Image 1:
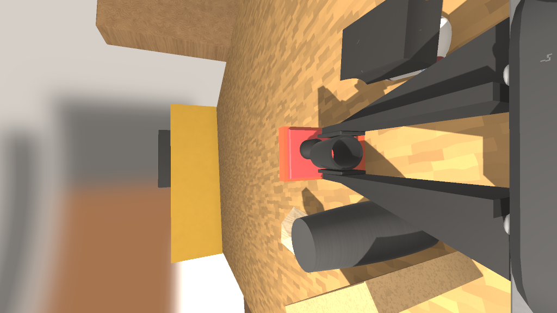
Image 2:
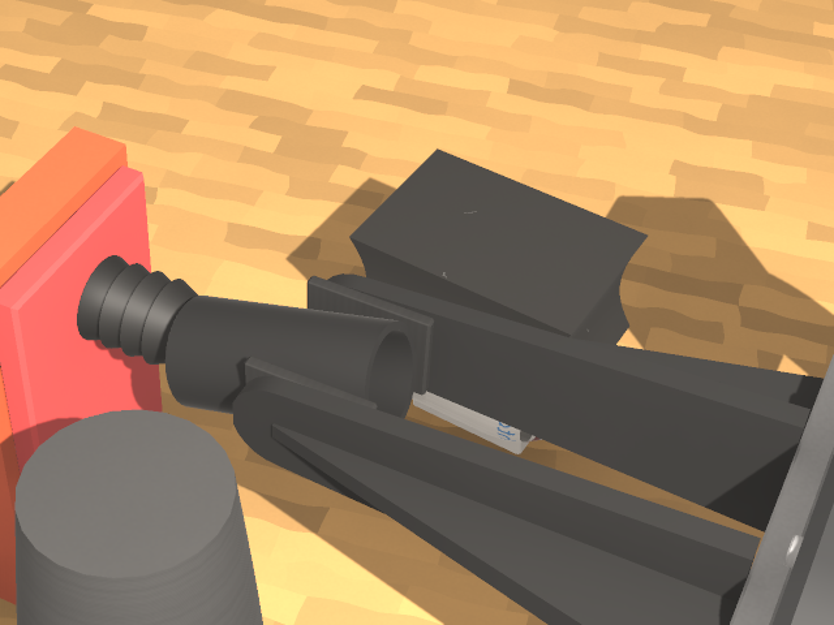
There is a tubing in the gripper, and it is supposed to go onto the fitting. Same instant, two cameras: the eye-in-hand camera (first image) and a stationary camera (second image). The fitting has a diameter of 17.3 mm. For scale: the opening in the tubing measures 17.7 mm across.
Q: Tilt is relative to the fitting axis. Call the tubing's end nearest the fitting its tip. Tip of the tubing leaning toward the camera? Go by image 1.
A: No
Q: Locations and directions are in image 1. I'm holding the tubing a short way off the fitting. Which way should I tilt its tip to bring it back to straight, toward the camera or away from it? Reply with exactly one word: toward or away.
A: toward
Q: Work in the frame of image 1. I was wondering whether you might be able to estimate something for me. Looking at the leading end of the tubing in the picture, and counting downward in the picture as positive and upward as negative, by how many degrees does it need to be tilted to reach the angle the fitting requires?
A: -2°
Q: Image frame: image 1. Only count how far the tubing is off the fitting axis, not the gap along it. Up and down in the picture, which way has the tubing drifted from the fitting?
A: Down
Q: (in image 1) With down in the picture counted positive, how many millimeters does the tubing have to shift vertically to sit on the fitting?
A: -4.7 mm
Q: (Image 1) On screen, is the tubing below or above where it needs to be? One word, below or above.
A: below
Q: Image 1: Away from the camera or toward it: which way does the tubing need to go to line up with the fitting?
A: away
